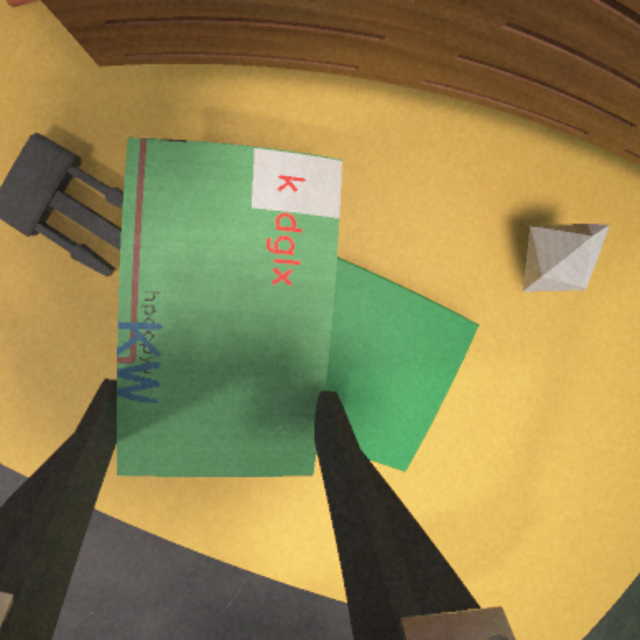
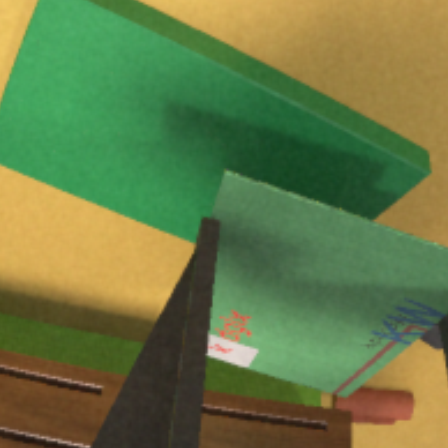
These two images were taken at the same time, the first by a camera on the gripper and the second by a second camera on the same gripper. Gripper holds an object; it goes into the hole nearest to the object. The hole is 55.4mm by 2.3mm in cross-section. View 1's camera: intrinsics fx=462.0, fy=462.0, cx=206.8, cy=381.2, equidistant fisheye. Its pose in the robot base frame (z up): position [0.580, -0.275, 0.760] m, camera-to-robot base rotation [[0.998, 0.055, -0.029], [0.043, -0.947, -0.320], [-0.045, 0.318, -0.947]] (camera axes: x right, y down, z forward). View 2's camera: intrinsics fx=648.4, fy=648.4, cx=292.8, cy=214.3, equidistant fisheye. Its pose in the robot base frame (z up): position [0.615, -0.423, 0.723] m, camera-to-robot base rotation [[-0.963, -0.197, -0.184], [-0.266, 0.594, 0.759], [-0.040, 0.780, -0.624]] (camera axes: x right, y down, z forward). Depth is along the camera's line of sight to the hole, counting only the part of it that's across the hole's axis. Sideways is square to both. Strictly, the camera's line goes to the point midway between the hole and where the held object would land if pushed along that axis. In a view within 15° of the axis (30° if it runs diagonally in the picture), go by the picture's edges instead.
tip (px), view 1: [238, 144]
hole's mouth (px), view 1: [241, 55]
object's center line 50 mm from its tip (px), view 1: [226, 344]
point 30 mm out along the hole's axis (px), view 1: [236, 173]
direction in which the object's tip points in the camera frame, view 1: [0.06, -0.97, -0.23]
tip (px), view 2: [260, 371]
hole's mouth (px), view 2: [244, 415]
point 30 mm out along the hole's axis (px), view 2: [265, 380]
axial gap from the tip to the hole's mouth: 21.9 mm
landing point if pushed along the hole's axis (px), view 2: [244, 397]
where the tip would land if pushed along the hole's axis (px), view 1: [241, 64]

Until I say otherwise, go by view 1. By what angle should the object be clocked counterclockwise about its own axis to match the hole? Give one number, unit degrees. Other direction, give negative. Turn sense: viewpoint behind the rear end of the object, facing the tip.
9

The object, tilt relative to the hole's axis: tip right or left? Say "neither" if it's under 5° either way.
neither

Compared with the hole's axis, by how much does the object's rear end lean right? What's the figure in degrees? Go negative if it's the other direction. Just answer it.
0

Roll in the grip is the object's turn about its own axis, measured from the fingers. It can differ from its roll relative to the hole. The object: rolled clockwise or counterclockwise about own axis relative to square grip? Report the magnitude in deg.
clockwise, 9°

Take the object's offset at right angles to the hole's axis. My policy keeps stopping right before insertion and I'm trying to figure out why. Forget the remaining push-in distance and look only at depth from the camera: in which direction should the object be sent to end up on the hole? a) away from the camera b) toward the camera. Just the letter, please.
b

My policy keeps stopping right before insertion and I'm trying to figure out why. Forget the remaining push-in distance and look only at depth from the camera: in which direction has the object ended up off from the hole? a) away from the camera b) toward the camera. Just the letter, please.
a

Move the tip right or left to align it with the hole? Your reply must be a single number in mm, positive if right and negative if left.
-0.1

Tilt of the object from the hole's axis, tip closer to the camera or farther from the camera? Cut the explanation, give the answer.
farther

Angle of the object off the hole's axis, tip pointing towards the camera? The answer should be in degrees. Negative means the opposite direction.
-5

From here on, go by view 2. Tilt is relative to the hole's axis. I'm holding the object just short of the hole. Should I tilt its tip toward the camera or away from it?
Toward the camera.

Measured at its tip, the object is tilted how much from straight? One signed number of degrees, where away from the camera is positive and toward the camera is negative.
+5°
